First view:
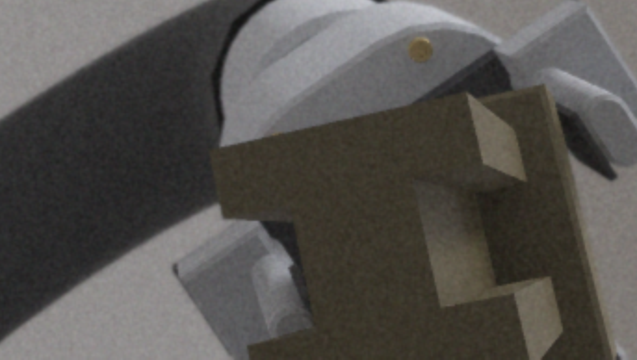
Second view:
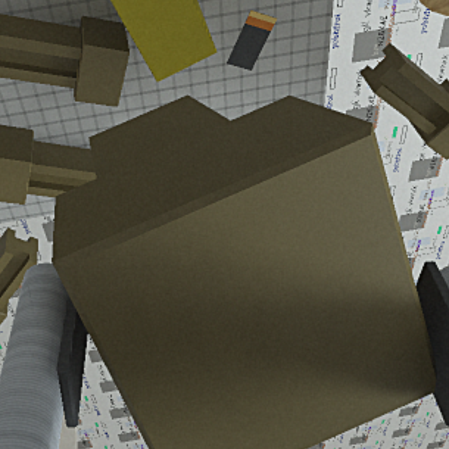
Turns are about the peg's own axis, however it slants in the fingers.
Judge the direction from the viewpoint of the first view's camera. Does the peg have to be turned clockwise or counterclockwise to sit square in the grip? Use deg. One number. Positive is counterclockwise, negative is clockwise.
22
